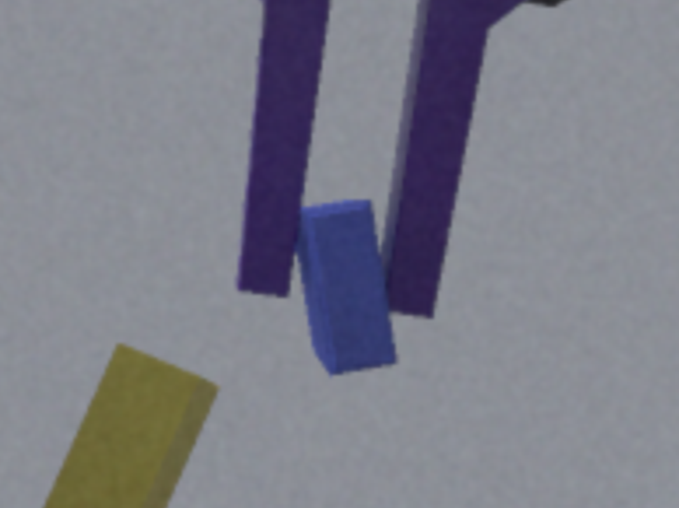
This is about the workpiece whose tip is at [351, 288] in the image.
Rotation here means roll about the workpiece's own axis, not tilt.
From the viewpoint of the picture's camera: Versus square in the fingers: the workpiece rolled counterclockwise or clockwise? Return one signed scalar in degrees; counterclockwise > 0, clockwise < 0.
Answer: 17.7

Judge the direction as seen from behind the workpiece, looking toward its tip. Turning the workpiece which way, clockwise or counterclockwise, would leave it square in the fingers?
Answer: counterclockwise

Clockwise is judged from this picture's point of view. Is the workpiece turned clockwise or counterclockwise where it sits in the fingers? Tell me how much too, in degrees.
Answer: 17.7° counterclockwise

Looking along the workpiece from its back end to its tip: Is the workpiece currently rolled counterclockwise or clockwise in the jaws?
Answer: clockwise
